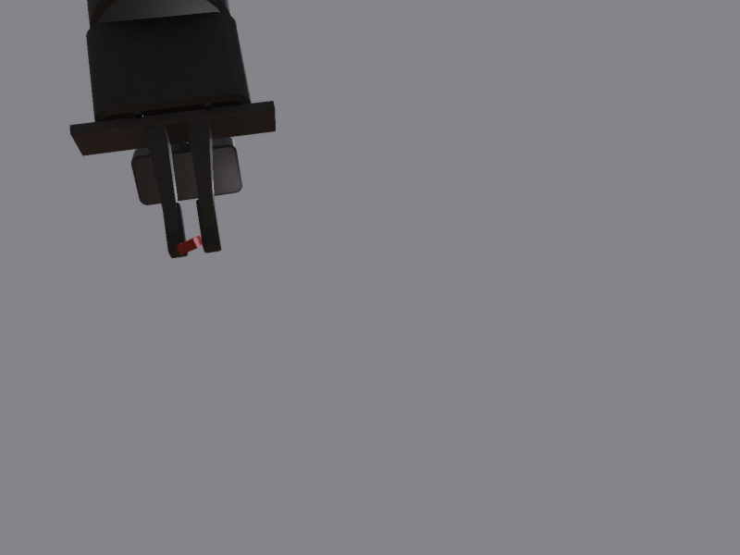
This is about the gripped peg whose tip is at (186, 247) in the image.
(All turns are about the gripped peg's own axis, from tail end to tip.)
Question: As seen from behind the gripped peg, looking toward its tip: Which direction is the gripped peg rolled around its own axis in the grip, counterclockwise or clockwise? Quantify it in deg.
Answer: Clockwise, 14 deg
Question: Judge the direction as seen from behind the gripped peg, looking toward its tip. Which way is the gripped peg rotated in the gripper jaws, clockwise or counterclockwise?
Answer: Clockwise
